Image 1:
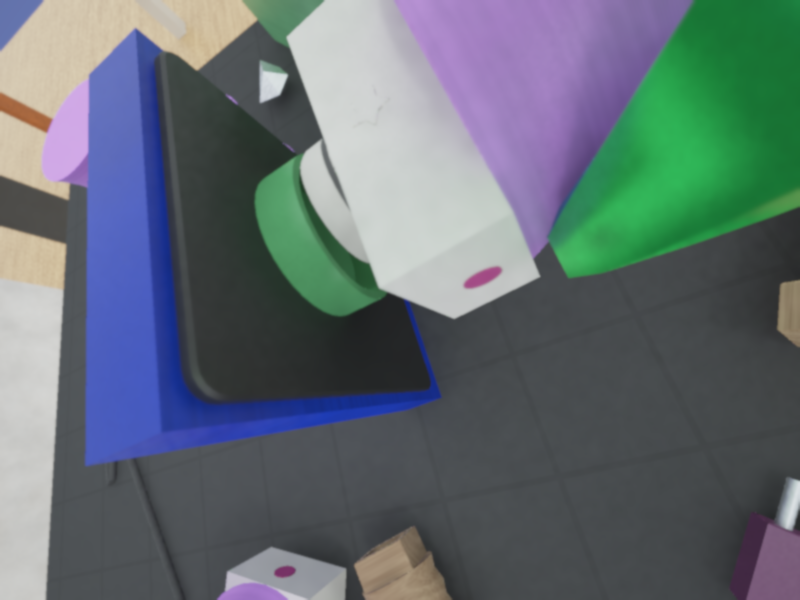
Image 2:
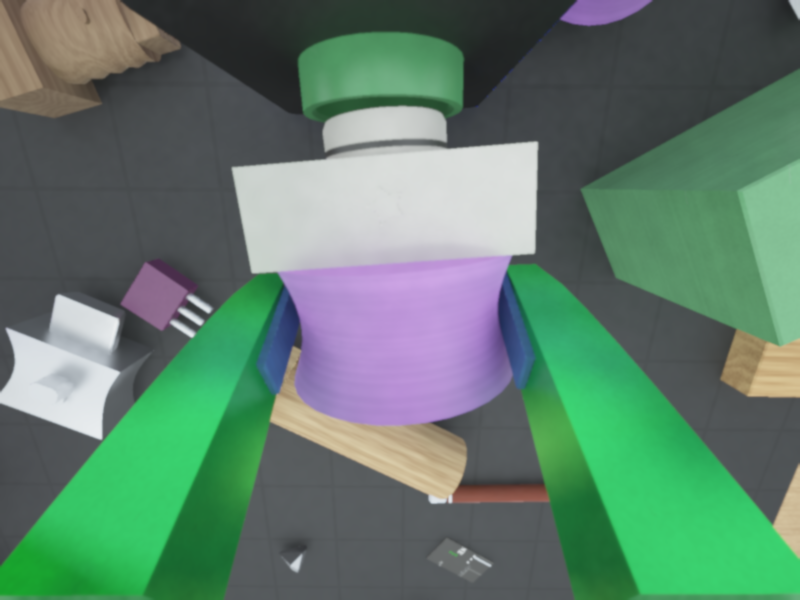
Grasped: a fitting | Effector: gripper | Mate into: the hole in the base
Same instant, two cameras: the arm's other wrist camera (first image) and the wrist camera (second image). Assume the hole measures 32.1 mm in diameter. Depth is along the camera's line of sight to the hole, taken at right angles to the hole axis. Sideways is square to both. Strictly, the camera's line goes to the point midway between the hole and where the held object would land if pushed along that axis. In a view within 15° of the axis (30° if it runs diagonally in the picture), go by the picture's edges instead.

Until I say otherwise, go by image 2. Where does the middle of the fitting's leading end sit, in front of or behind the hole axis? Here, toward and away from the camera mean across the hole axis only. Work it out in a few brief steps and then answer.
Image 2: leading end at (384, 122), hole at (383, 113)
Image 1: leading end at (343, 210), hole at (347, 227)
Let g be the gap along the axis, d the offset away from image 2's camera, and s the offset to the right in image 2
s ≈ 0.1 mm
In image 2 it looks 1.8 mm out along the axis: 0.98 g + 0.17 d = 1.8
In image 1 it looks -3.6 mm across the axis (down is positive): 0.62 d - 0.79 s = -3.6
Solving: g = 2.8 mm, d = -5.7 mm
=> in front

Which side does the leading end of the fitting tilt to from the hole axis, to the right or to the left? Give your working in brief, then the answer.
Leading end at (384, 122)
50 mm back along its center line: (400, 326)
If it were straight, that would be at (392, 324)
The difference has a component of 7.6 px to the right
At about 3.71 px/mm, that's 7.6 / 3.71 = 2.0 mm
Its back end leans asin(2.0 / 50) = 2° that way, so its leading end points to the left
=> left

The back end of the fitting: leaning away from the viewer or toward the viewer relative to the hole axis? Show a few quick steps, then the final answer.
Leading end at (384, 122)
50 mm back along its center line: (400, 326)
If it were straight, that would be at (392, 324)
The difference has a component of 2.6 px toward the viewer
At about 1.37 px/mm, that's 2.6 / 1.37 = 1.9 mm
Its back end leans asin(1.9 / 50) = 2° that way, so its leading end points away from the viewer
=> toward
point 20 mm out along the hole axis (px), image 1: (420, 185)
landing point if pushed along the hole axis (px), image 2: (383, 108)
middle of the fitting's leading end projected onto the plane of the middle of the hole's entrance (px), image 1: (333, 216)

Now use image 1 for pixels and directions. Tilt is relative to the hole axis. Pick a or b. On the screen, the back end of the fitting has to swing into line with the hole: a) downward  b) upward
a
